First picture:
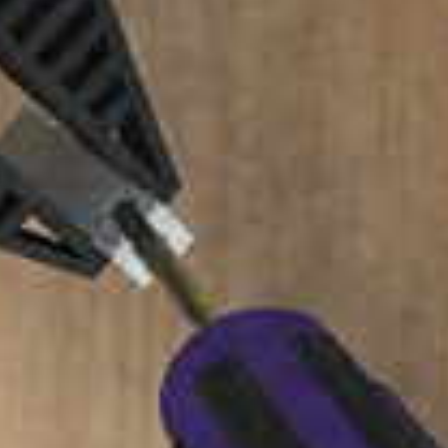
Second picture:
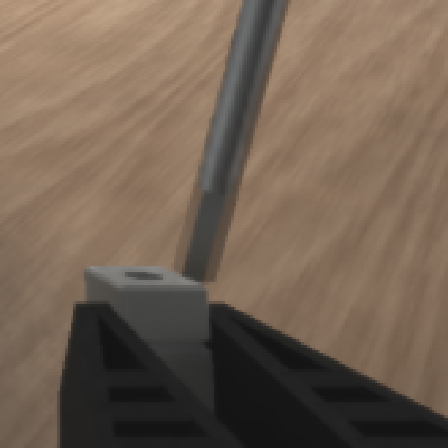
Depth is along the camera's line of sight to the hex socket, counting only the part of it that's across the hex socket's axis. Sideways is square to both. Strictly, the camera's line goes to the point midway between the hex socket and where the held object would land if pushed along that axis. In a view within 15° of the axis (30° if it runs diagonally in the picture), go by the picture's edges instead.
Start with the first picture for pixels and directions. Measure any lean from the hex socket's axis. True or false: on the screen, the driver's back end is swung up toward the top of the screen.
False
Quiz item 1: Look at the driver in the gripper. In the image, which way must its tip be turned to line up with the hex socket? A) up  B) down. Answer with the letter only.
B
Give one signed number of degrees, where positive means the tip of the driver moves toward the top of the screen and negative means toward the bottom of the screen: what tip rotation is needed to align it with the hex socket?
-9
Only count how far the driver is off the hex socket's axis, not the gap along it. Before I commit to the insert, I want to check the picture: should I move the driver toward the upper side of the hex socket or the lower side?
Move it toward the lower side in the picture.
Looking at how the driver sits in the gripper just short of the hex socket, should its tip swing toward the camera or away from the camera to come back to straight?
Its tip should swing 15° toward the camera.
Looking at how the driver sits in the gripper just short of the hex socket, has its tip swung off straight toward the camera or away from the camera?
Its tip has swung 15° away from the camera.
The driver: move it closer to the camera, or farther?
Farther
